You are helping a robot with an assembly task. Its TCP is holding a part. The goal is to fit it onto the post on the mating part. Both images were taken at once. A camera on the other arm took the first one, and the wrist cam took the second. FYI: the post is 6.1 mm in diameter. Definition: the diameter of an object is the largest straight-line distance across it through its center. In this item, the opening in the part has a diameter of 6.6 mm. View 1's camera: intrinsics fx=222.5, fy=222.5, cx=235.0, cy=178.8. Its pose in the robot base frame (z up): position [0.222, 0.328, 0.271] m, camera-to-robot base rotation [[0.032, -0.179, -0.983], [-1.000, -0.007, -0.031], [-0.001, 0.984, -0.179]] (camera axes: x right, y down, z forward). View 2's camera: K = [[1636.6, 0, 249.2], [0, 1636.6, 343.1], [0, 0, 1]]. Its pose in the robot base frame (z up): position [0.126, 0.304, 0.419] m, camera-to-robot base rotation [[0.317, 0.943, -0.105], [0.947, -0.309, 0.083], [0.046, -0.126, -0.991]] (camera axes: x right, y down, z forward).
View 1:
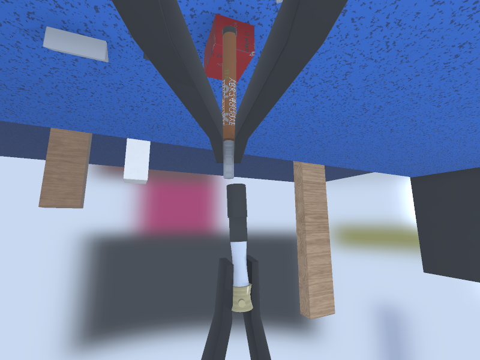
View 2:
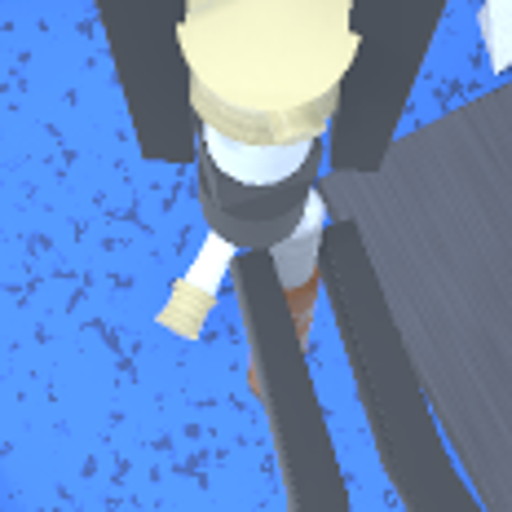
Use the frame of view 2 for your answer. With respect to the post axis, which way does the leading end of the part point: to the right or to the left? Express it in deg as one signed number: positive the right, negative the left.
-1
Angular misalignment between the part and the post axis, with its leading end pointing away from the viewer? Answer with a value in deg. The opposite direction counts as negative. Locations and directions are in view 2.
8
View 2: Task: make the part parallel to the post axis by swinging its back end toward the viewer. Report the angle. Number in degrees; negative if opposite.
-8
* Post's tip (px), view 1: (228, 178)
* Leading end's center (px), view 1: (236, 185)
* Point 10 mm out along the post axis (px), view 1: (228, 195)
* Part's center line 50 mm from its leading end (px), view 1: (240, 276)
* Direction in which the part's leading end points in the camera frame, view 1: [-0.04, -0.98, 0.20]
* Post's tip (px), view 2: (296, 209)
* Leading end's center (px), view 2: (253, 197)
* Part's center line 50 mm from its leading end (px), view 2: (263, 78)
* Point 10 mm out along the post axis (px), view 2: (300, 179)
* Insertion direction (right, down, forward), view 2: [-0.01, 0.22, 0.97]
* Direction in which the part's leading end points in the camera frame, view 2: [-0.01, 0.09, 1.00]
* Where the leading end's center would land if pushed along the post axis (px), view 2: (252, 208)
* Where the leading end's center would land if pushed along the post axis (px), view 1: (236, 178)
